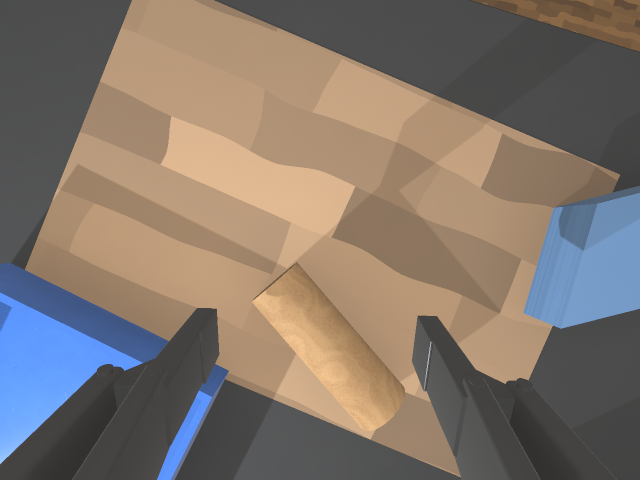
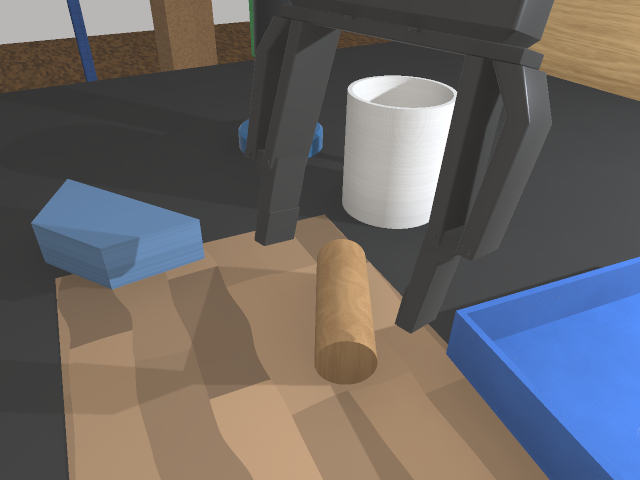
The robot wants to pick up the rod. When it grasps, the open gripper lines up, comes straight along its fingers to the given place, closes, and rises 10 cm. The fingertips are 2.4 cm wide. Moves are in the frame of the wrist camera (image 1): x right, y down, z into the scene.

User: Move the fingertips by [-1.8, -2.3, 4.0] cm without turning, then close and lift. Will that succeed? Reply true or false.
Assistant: false

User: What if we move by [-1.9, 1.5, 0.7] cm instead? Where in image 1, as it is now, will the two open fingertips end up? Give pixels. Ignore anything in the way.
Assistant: [183, 359] and [371, 365]

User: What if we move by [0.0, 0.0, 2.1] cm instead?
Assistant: [229, 321] and [403, 327]
